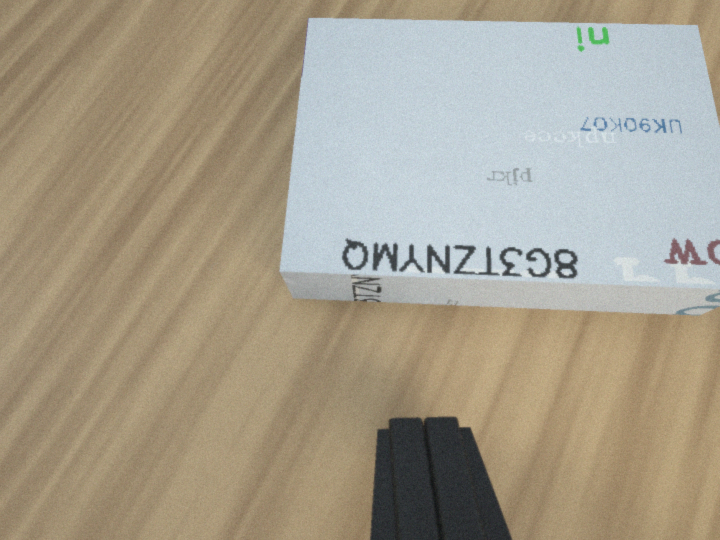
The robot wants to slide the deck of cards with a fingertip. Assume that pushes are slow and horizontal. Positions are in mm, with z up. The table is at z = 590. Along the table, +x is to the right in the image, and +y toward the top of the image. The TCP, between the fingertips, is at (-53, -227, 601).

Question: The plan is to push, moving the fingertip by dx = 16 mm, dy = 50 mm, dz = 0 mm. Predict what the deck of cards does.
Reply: It slides along with almost no turn.

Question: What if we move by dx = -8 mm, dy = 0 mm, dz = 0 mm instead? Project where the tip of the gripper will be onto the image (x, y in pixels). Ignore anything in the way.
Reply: (382, 452)
